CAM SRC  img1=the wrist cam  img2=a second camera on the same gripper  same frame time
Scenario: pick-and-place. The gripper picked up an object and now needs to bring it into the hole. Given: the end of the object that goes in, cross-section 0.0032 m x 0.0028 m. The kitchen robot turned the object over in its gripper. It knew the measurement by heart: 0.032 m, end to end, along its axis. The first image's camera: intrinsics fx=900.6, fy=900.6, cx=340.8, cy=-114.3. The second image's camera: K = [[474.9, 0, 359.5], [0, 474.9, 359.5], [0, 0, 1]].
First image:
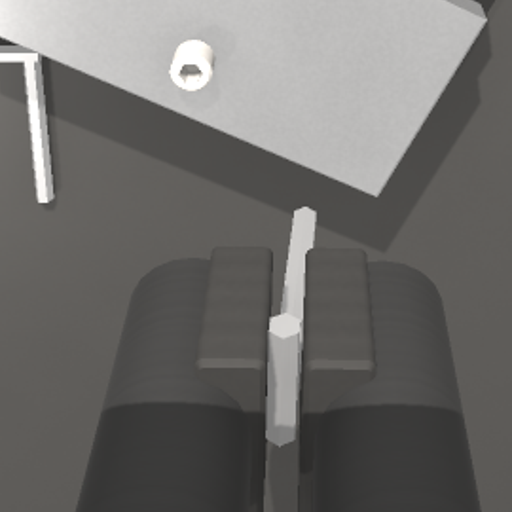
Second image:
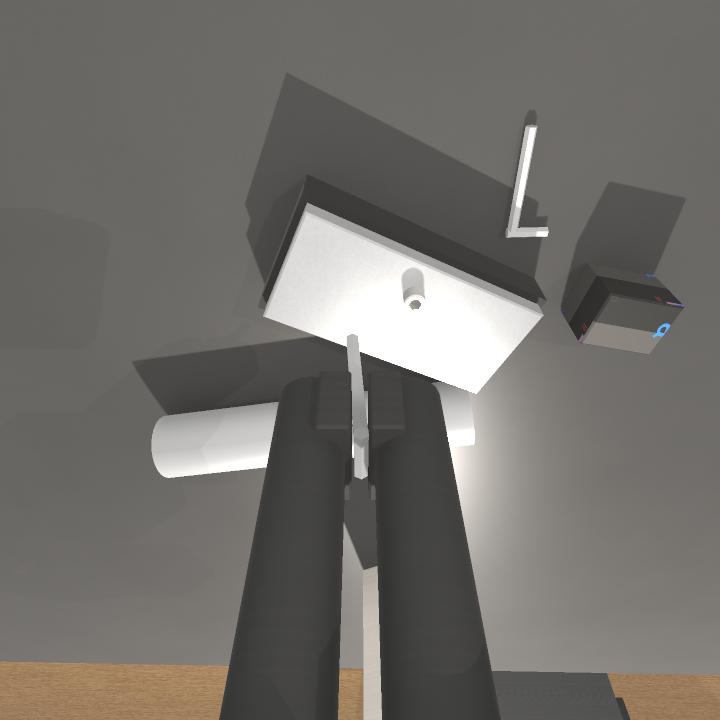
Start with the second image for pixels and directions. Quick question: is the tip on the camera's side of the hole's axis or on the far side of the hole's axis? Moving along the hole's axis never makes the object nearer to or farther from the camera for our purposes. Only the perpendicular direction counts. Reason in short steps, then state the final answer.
The second image: tip at (352, 338), hole at (415, 304)
The first image: tip at (305, 216), hole at (190, 74)
Let g be the gap along the axis, d the offset away from the second image's camera, and s the offset to the right in the second image
s ≈ -17.0 mm
In the second image it looks 5.2 mm out along the axis: 0.55 g + 0.83 d + 0.09 s = 5.2
In the first image it looks 14.1 mm out along the axis: 0.51 g - 0.82 d + 0.27 s = 14.1
Solving: g = 24.1 mm, d = -7.8 mm
Answer: Camera's side

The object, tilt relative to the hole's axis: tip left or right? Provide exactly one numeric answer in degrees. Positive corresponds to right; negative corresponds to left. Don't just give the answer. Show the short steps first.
Tip at (352, 338)
30 mm back along its center line: (360, 435)
If it were straight, that would be at (350, 433)
The difference has a component of 10.2 px right
At about 5.25 px/mm, that's 10.2 / 5.25 = 1.9 mm
Its tail end leans asin(1.9 / 30) = 4° that way, so its tip points left
Answer: -4

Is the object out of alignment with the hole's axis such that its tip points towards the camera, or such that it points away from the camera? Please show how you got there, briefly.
If it were straight, the object would be seen about 37° from end-on
It's seen about 38° from end-on
Its tail end leans 38 - 37 = 1° away from the camera, so its tip points towards the camera
Answer: Towards
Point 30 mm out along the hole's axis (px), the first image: (158, 200)
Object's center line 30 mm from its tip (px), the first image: (282, 412)
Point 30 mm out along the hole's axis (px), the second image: (426, 373)
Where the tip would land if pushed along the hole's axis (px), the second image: (353, 285)
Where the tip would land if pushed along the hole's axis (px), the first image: (306, 112)

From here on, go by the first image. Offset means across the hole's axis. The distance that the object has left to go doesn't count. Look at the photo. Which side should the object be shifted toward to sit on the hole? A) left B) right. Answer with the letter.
A

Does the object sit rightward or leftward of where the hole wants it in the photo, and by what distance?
Rightward, 18.2 mm
